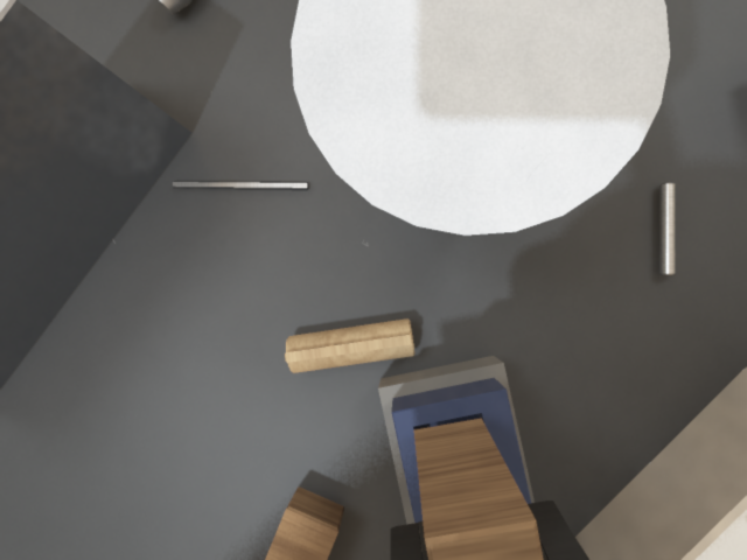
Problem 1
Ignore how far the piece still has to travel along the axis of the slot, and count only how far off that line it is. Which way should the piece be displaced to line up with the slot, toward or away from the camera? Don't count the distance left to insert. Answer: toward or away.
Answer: away
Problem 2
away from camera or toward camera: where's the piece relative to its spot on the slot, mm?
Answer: toward camera, 1.1 mm
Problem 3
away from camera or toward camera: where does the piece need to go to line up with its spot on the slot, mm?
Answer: away from camera, 1.1 mm
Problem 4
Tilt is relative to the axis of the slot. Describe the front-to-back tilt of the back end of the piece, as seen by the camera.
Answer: Leaning away from the camera
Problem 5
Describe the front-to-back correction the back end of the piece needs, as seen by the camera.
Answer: Leaning toward the camera
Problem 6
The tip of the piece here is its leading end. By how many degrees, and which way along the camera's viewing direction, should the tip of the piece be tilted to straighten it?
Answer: 3.7° away from the camera
